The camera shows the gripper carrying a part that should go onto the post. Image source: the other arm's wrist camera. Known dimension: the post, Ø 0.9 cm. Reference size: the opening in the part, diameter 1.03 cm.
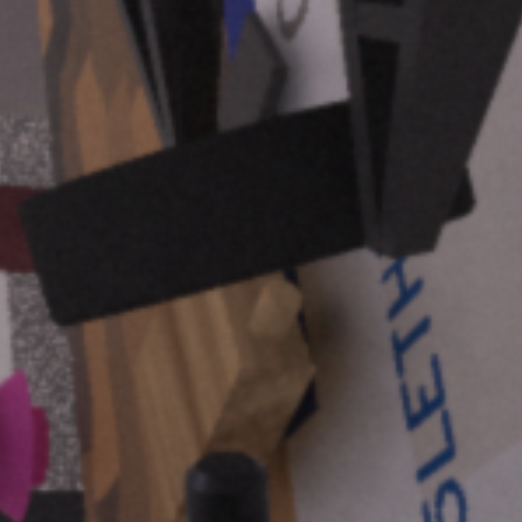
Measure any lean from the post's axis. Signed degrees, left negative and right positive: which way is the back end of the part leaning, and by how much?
-13°
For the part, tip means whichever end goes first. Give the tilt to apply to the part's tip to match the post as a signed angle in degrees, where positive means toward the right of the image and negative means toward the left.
-13°
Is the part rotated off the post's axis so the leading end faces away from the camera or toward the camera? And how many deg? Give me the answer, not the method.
Toward, 16°
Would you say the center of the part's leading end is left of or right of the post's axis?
Right
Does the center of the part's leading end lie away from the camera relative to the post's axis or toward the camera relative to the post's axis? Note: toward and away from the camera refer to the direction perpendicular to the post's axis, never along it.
Away
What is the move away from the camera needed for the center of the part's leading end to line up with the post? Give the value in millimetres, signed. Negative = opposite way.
-2.2
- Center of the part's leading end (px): (262, 270)
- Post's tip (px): (225, 463)
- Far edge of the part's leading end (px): (270, 264)
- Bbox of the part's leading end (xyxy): [53, 212, 478, 329]
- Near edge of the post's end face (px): (225, 477)
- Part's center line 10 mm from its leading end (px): (236, 170)
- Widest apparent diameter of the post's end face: 59 px
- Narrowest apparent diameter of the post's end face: 26 px
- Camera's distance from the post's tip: 13.2 cm
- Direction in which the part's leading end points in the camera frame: [0.26, 0.95, 0.17]
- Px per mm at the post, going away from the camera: 4.2
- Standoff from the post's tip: 20.0 mm
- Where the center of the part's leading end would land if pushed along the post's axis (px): (269, 452)
